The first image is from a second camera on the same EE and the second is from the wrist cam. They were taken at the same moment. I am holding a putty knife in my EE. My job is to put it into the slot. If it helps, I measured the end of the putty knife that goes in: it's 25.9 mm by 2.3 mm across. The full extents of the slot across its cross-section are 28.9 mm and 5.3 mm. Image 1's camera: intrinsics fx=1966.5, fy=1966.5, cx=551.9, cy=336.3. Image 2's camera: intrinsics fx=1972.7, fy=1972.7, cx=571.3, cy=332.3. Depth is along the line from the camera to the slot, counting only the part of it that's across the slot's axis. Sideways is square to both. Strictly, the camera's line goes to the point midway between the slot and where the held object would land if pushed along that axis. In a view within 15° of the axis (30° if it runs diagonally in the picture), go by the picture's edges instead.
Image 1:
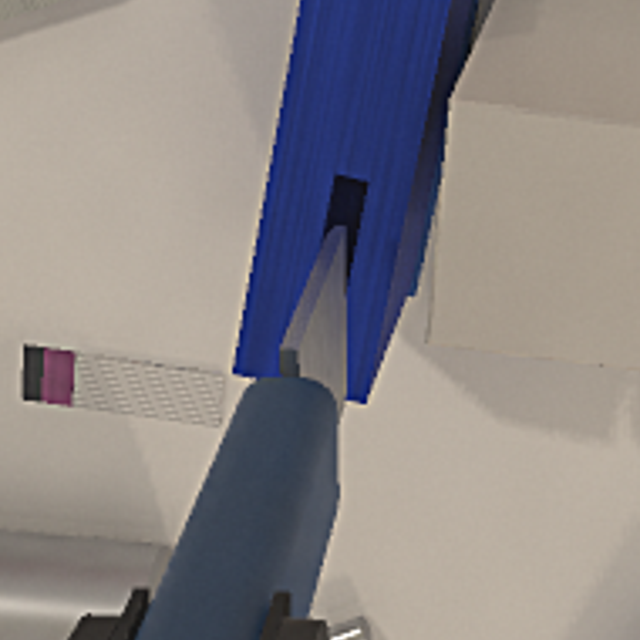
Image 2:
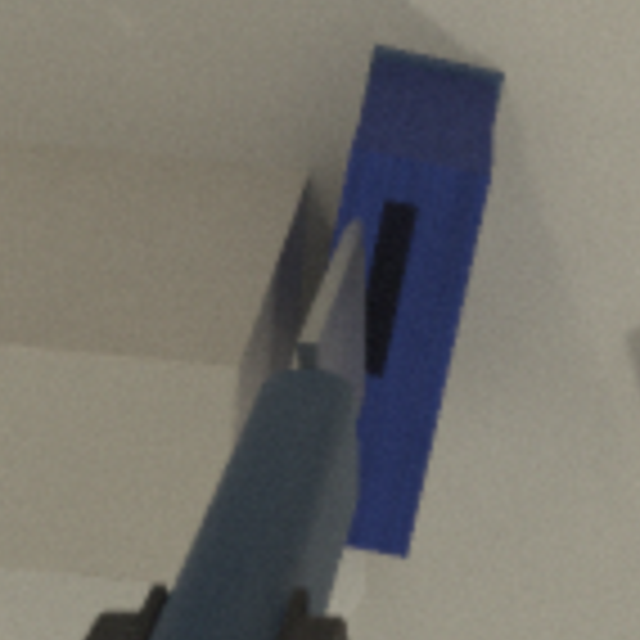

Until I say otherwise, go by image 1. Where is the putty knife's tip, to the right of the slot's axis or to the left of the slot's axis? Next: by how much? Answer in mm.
right, 4 mm
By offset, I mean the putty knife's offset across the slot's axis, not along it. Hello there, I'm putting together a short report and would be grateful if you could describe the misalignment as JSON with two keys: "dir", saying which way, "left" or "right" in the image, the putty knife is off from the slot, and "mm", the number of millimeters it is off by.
{"dir": "right", "mm": 4}
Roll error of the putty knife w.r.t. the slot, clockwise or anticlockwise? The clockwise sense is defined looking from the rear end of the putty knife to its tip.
anticlockwise
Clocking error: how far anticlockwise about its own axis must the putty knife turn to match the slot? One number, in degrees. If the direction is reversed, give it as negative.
-12
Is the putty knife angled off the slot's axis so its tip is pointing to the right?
no
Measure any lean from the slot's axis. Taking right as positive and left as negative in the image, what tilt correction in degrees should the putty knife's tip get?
2°
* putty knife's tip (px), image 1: x=342, y=302
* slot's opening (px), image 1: x=334, y=266
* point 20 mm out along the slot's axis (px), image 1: x=313, y=307
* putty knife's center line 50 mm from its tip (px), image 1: x=297, y=432
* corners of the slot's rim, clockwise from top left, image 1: x=334, y=173, x=369, y=181, x=333, y=355, x=300, y=347
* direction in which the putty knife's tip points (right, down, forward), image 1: [0.01, -0.34, 0.94]
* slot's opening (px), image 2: x=383, y=290
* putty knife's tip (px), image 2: x=360, y=295
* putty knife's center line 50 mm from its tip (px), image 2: x=315, y=425
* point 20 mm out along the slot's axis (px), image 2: x=374, y=336
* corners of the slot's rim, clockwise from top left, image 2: x=384, y=199, x=418, y=206, x=382, y=378, x=349, y=371
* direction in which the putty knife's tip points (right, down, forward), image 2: [0.01, -0.34, 0.94]
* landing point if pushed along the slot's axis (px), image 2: x=365, y=274
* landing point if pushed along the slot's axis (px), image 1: x=351, y=282
